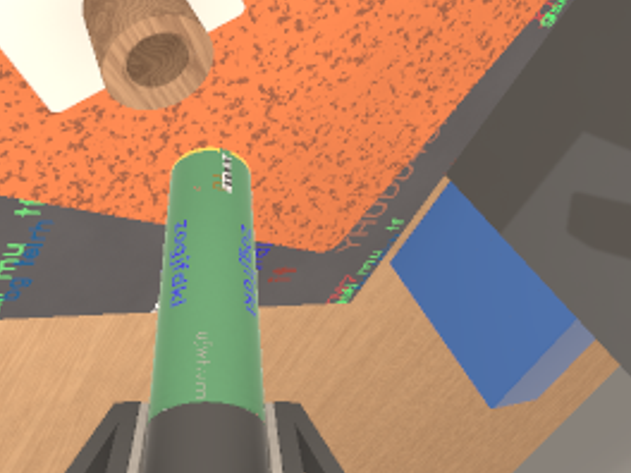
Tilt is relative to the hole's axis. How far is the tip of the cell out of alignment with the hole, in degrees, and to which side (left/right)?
20 degrees, right

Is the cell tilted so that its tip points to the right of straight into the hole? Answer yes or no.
yes
